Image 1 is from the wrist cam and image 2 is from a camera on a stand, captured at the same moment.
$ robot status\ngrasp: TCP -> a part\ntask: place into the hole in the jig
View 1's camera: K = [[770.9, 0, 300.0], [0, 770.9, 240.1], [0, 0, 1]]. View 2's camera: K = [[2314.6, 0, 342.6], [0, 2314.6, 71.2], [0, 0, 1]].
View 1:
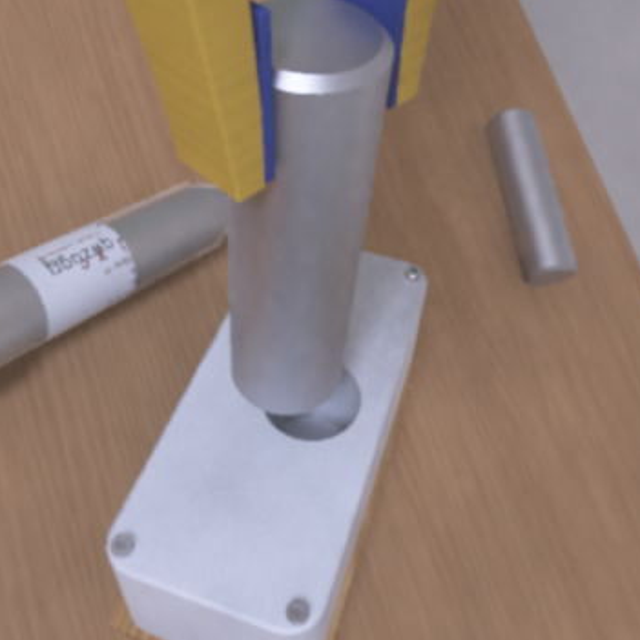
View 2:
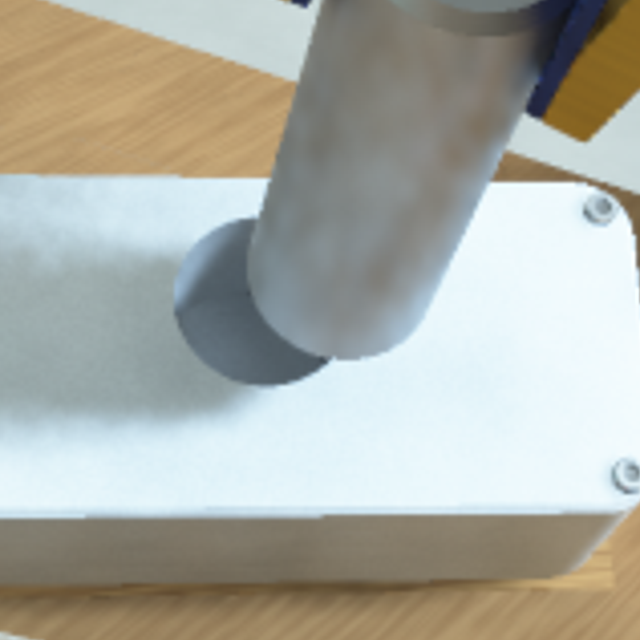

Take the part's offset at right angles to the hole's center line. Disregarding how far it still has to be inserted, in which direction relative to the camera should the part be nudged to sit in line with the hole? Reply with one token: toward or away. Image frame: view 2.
away
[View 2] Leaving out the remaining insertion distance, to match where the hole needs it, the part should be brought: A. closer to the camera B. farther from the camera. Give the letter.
B
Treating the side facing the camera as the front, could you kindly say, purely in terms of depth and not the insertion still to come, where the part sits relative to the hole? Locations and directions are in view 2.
In front of it
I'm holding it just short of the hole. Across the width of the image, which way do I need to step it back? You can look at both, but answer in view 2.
To the left.
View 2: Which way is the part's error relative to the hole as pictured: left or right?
Right
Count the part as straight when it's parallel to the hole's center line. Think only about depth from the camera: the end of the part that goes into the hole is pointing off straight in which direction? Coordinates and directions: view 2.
Toward the camera
